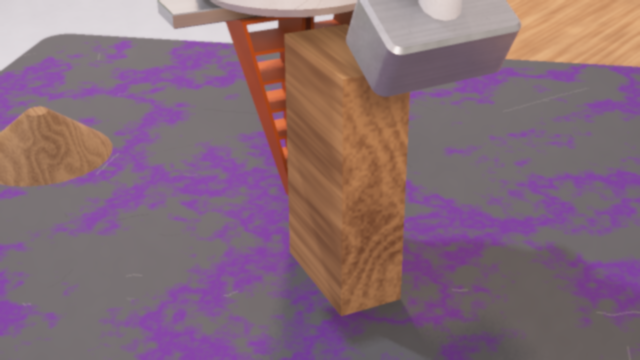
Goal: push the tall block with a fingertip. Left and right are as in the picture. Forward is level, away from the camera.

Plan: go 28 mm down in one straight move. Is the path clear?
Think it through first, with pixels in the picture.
Path of the gripper's tip: (298, 196) to (299, 248)
Height above the table: 14 mm to -14 mm
After 9 mm, the body of the gripper hits the tall block at (346, 24).
Answer: No.
